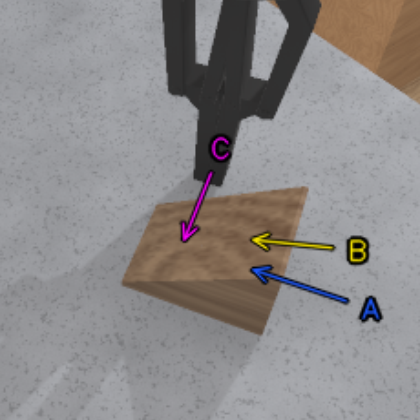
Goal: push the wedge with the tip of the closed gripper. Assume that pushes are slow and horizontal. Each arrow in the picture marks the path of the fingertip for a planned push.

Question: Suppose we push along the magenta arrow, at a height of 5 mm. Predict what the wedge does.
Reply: It slides, and turns counterclockwise by about 25° (seen from above).
